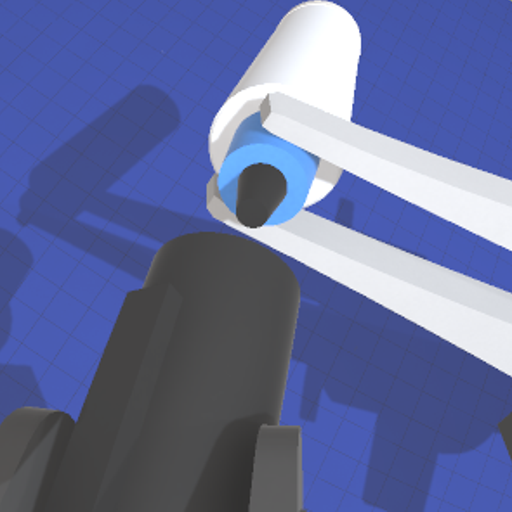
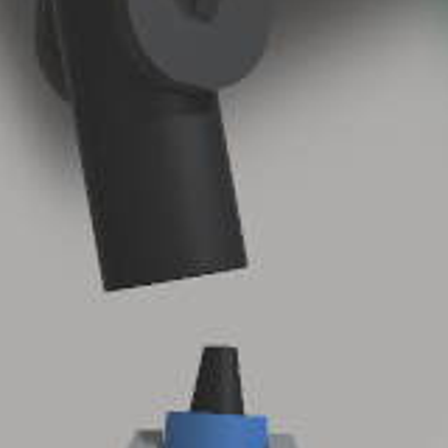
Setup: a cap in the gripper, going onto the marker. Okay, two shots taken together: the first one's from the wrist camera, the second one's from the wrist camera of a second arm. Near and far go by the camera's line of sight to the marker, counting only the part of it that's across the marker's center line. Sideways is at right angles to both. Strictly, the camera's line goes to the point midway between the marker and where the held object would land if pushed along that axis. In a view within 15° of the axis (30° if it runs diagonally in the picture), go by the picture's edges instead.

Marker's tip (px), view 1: [251, 213]
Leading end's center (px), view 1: [225, 284]
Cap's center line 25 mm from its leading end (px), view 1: [175, 466]
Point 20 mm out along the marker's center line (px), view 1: [217, 303]
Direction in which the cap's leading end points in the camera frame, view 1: [0.10, -0.54, 0.84]
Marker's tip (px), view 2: [220, 346]
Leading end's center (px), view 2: [176, 280]
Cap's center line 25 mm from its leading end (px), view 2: [141, 84]
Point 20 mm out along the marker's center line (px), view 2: [228, 191]
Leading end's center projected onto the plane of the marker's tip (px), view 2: [172, 343]
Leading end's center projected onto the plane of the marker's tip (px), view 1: [237, 251]
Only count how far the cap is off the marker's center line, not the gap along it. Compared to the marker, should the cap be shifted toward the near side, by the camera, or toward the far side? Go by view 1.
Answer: Toward the near side, 6.1 mm.
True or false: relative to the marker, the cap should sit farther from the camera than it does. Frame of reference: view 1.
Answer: False
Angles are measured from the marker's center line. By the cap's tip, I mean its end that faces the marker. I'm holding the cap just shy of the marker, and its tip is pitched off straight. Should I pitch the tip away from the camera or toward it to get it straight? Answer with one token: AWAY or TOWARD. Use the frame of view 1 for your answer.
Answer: AWAY
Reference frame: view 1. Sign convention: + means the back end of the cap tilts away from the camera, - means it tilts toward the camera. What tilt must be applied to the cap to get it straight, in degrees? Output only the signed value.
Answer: -14.5
